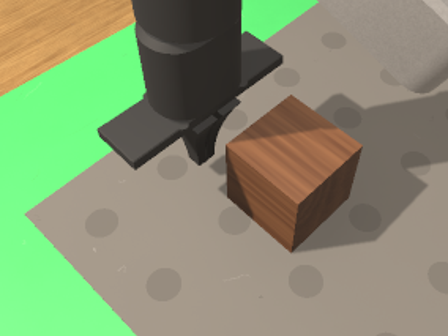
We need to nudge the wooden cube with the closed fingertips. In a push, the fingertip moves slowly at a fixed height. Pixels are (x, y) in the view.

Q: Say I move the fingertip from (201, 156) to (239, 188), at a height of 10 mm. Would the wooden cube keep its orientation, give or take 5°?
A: No.
